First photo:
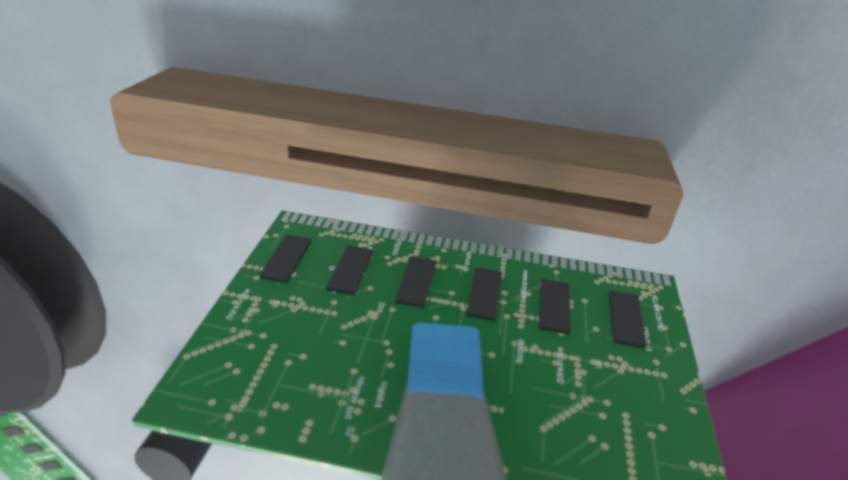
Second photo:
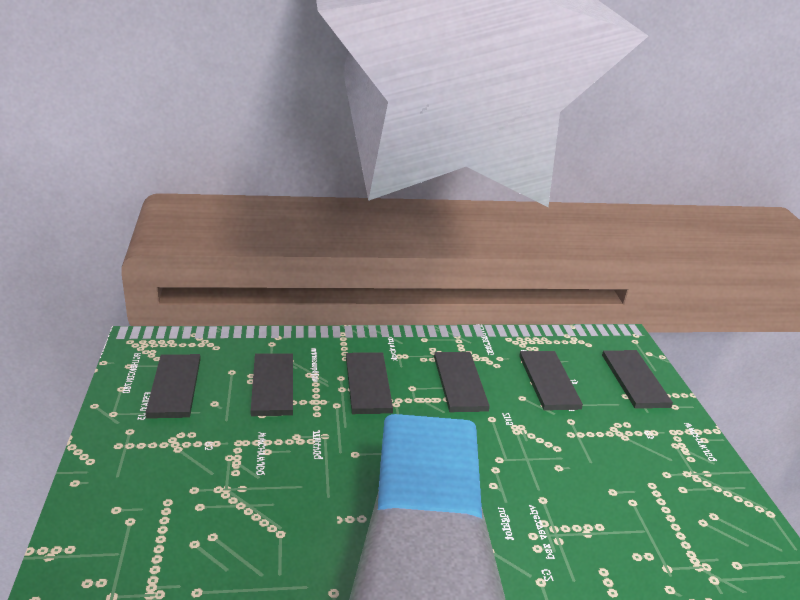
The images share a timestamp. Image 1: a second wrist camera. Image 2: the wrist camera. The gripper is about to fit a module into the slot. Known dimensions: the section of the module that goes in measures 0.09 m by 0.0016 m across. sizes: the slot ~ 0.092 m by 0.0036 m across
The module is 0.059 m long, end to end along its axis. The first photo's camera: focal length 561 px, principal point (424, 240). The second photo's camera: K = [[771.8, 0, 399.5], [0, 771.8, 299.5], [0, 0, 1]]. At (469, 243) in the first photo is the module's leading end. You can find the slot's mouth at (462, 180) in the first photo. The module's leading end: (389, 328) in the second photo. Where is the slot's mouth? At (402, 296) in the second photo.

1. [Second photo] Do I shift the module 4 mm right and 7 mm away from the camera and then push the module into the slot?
Not yet. Tilt the module's tail end 4 degrees away from the camera, pivoting on its leading end. Then make that move, and guide it straight in.
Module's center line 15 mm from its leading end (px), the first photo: (460, 286)
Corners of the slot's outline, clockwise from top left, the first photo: (288, 145), (650, 205), (645, 218), (289, 158)
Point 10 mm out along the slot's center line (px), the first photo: (456, 199)
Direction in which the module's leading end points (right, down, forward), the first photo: [0.19, -0.59, 0.79]
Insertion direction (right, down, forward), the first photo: [0.19, -0.53, 0.83]
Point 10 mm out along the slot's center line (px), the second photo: (409, 326)
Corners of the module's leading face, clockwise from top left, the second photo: (126, 325), (629, 323), (627, 331), (127, 333)
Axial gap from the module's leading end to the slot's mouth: 19 mm
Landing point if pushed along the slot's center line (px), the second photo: (378, 270)
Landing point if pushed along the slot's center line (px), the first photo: (479, 204)

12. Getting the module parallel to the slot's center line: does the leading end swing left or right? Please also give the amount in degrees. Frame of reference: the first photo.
1 degree right

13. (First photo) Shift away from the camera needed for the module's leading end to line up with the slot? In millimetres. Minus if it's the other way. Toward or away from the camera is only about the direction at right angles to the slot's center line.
-5

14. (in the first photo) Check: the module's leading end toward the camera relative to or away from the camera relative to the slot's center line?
Away
